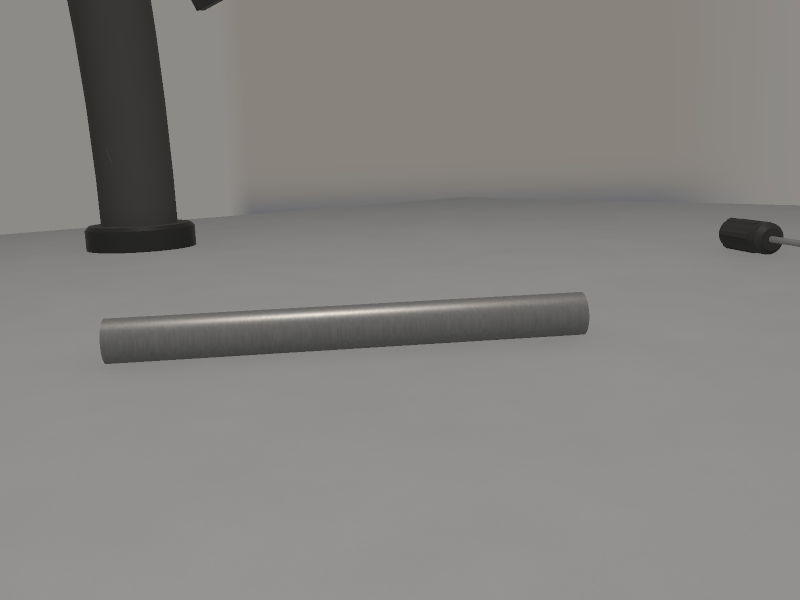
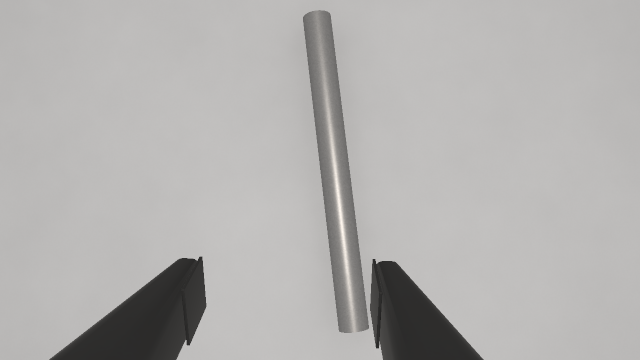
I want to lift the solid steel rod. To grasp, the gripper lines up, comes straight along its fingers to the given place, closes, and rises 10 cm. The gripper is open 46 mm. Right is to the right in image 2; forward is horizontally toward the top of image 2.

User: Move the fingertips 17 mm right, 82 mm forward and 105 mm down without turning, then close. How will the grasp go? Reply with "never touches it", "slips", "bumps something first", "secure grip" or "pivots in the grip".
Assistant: never touches it

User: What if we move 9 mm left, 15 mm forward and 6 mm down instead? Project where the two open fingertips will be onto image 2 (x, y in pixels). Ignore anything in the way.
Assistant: (180, 227) and (336, 229)

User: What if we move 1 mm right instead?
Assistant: (207, 281) and (374, 284)

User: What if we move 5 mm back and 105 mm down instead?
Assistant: (258, 269) and (350, 271)
